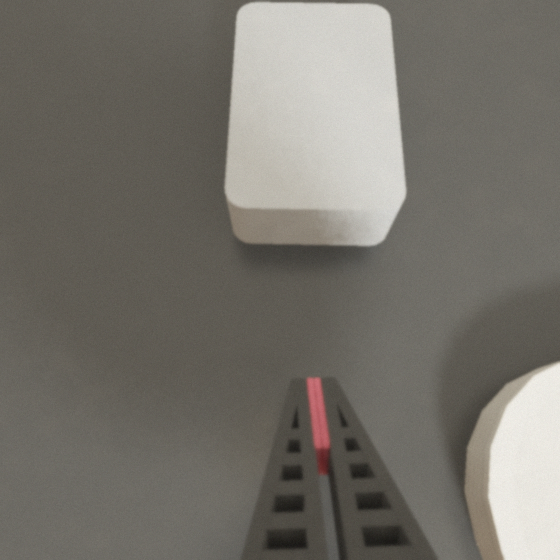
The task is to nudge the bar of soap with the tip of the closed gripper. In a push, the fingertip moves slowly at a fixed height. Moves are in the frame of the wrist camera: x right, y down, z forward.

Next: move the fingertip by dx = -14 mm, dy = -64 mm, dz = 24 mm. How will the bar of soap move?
It slides, and turns clockwise by about 10° (seen from above).
